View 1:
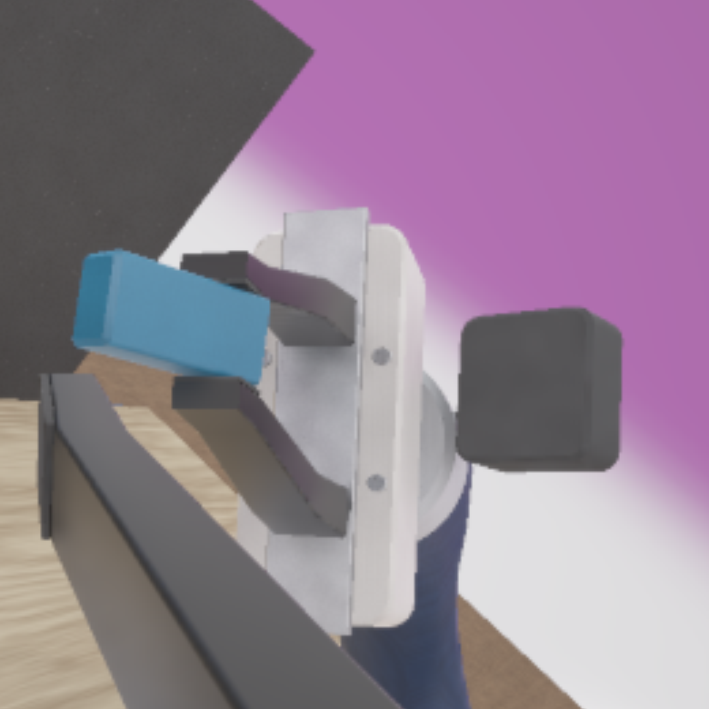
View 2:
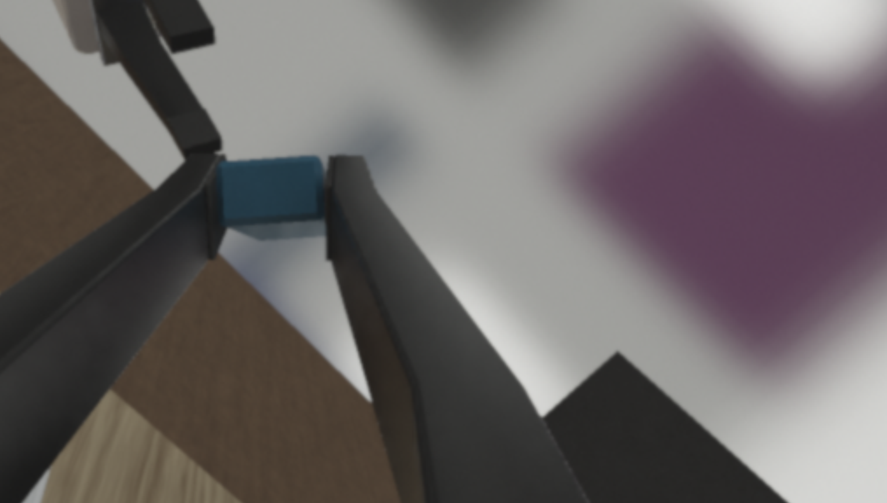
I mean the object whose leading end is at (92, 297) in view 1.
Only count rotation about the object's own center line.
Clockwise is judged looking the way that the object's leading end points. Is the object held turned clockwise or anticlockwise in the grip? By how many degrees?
Anticlockwise, 4.4°
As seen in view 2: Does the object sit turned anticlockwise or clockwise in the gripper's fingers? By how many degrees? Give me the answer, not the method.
Anticlockwise, 4.4°
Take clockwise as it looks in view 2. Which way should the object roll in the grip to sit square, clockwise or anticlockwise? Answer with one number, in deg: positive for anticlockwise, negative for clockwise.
-4.4
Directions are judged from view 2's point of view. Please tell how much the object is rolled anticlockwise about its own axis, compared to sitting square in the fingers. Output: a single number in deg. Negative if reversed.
+4.4
